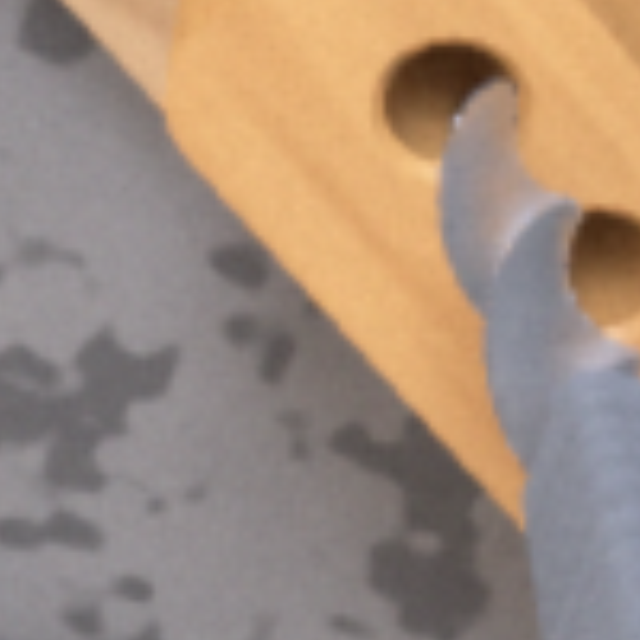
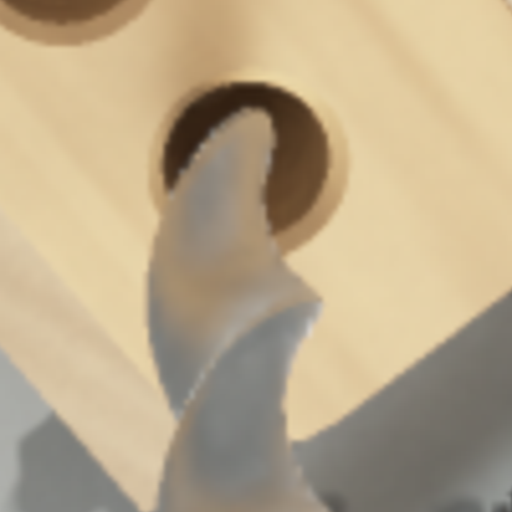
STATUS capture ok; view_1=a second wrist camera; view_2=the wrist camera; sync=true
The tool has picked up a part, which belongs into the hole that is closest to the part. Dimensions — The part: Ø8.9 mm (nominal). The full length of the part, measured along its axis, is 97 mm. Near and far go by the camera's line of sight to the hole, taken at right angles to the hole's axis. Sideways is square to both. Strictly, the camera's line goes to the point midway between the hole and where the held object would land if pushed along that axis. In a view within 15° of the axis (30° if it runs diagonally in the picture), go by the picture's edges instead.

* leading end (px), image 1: [479, 138]
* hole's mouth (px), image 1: [452, 111]
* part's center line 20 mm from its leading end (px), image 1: [522, 255]
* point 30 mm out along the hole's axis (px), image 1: [458, 349]
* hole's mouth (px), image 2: [248, 167]
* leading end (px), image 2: [224, 177]
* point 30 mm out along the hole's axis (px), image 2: [347, 376]
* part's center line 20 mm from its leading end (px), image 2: [239, 362]
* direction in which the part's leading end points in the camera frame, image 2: [0.04, -0.38, 0.92]
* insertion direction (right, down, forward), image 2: [-0.07, -0.26, 0.96]
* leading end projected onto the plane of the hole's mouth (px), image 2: [216, 159]
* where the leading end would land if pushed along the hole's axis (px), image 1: [478, 117]
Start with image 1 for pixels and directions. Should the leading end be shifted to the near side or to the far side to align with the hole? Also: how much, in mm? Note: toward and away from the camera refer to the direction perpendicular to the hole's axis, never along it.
near side, 0.5 mm
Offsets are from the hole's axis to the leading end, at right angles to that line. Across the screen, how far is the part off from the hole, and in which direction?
1.7 mm to the right
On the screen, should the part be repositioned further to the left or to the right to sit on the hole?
It should be repositioned further to the left.
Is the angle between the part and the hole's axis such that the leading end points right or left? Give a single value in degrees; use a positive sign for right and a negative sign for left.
-7
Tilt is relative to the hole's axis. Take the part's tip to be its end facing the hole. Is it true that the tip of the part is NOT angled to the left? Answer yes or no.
no
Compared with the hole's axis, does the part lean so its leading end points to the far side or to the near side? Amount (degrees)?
far side, 7°
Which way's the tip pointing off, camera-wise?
Away from the camera.
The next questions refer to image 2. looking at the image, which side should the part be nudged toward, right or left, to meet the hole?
right
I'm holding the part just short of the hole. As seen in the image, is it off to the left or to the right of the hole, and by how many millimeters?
To the left, 1.4 mm
